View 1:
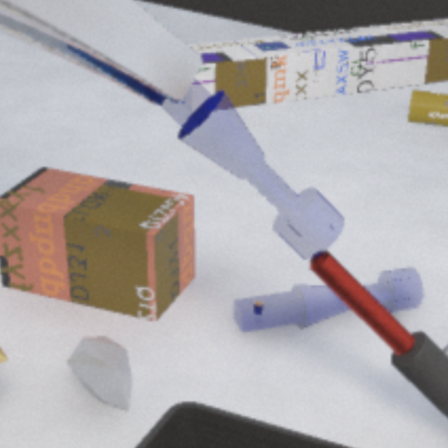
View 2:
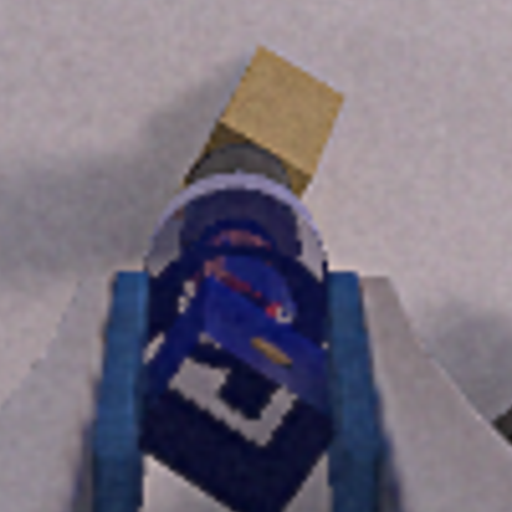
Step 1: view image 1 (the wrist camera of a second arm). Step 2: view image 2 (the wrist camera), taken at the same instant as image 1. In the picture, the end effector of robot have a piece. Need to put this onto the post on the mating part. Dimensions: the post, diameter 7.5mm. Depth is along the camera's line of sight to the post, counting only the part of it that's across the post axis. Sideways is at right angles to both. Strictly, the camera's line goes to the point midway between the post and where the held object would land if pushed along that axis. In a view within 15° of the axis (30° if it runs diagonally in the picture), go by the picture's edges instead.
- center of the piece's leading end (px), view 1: [323, 238]
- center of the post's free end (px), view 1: [315, 256]
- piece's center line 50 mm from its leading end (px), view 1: [198, 112]
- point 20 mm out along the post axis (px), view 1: [267, 209]
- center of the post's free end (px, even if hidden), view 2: [240, 313]
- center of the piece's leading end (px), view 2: [236, 259]
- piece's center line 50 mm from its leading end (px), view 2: [236, 362]
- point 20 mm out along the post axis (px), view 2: [241, 353]
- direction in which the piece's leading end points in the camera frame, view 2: [0.00, -0.03, 1.00]
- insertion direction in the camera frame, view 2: [0.00, -0.03, 1.00]
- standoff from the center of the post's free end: 1.7 mm
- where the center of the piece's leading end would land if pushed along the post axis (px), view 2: [236, 256]
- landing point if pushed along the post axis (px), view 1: [327, 242]
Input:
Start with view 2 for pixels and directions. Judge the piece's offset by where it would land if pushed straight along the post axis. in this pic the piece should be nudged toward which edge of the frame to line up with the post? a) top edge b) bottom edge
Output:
b
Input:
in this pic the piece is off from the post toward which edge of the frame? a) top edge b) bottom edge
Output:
a
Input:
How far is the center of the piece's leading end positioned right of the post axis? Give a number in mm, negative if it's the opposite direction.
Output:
-0.4
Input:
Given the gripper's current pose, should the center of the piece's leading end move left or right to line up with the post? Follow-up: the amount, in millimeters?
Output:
right, 0.4 mm
